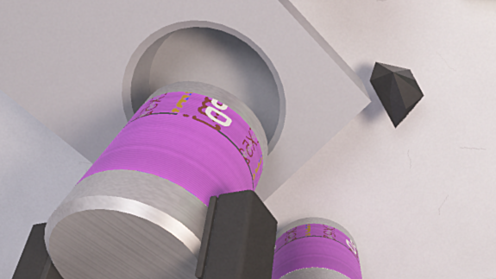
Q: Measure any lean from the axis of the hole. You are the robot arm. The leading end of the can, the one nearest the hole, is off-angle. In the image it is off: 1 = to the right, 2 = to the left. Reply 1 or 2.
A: 1

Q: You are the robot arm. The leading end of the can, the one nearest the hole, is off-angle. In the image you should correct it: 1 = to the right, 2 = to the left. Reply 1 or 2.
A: 2

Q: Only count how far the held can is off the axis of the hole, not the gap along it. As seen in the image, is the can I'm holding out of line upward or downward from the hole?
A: downward

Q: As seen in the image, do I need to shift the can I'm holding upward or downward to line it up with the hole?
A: upward

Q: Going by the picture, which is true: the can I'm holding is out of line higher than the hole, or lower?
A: lower

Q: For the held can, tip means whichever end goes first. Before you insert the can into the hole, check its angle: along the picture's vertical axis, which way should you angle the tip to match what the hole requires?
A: Down

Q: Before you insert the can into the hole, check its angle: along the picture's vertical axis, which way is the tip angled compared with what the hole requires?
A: Up

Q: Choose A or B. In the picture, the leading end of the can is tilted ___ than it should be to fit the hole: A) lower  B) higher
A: B
